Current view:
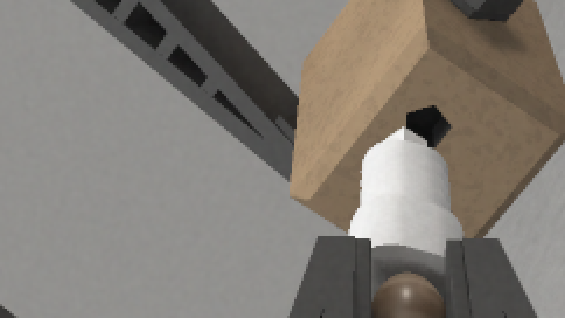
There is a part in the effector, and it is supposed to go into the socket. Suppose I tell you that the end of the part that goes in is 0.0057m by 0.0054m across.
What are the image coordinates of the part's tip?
(404, 147)
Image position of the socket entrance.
(426, 127)
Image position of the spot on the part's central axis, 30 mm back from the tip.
(407, 288)
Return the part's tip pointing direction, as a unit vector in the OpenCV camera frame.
[0.04, -0.35, 0.94]
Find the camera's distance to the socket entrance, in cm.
19.1 cm
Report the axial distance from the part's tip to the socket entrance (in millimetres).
16 mm
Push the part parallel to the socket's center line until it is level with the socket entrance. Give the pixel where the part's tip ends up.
(400, 94)
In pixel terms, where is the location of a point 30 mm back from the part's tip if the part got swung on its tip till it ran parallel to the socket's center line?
(413, 278)
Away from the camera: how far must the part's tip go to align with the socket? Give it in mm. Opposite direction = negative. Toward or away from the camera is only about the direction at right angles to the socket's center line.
+5
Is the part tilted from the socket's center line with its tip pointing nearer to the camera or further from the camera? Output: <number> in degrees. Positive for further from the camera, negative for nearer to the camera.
-2
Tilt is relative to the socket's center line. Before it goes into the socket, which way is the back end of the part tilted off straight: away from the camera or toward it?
The back end is tilted 2° away from the camera.
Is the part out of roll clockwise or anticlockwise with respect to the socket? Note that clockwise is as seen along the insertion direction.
Anticlockwise
